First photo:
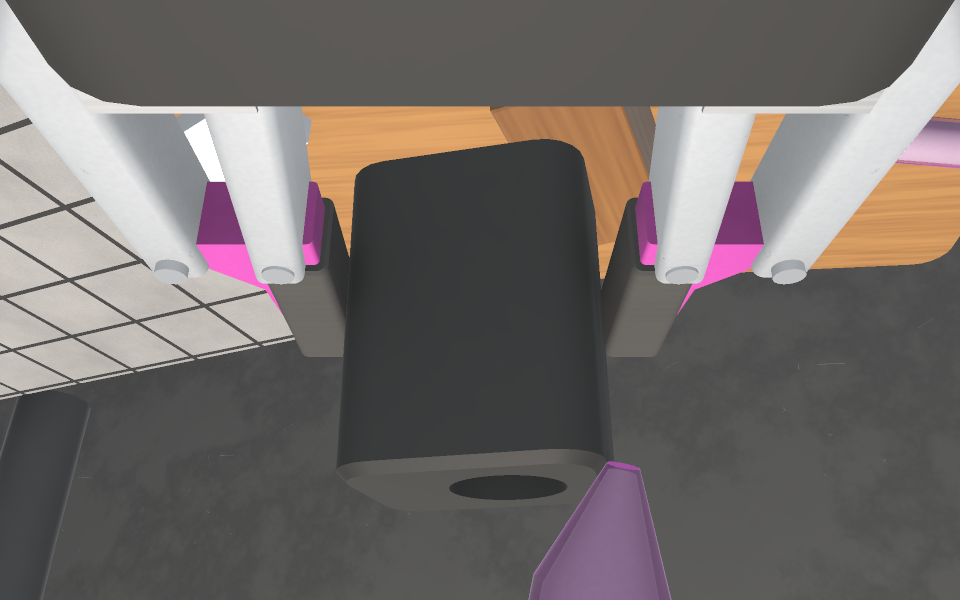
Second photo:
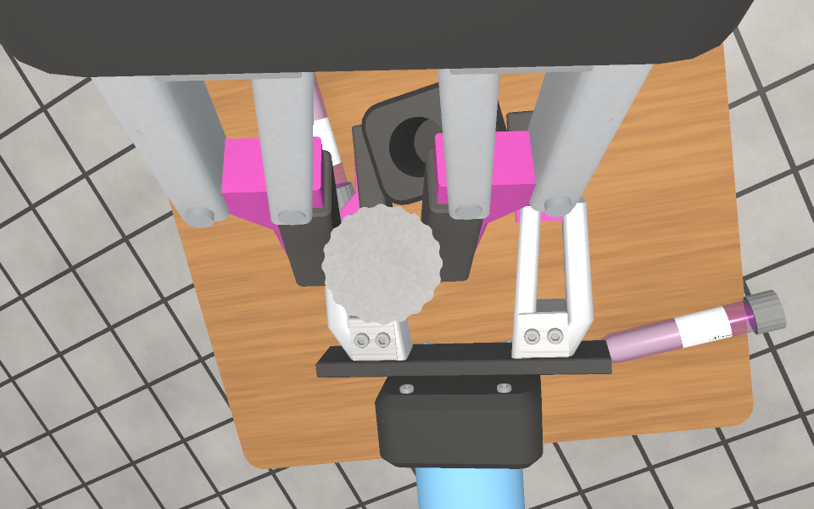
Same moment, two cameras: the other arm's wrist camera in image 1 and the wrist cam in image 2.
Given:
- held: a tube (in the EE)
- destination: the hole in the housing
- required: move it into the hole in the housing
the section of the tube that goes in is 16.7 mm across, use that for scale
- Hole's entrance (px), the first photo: [508, 488]
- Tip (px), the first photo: [623, 465]
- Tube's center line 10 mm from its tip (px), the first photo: [609, 547]
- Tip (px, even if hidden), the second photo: [381, 238]
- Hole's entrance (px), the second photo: [418, 147]
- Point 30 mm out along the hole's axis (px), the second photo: [399, 151]
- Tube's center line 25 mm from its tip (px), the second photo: [381, 242]
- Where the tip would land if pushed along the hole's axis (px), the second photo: [383, 237]
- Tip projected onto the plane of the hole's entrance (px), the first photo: [621, 441]
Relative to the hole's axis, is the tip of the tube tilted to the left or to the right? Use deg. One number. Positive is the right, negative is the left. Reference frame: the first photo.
14
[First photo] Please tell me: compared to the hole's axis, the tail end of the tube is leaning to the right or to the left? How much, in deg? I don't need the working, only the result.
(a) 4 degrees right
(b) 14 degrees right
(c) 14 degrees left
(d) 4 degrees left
c
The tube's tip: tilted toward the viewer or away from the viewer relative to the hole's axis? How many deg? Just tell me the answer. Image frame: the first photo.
5 degrees toward
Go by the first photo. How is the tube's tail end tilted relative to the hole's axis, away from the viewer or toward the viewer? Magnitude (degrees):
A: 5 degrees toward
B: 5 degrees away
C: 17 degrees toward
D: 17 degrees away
B
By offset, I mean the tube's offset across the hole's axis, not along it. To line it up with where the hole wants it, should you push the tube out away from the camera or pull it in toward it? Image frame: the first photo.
Push out
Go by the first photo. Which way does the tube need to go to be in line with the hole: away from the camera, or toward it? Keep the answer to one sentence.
It needs to go away from the camera.
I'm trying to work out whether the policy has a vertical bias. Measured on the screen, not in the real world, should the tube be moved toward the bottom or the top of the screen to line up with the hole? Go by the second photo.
Top
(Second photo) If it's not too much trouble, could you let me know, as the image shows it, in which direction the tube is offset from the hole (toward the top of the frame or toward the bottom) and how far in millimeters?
Toward the bottom of the frame, 28.7 mm
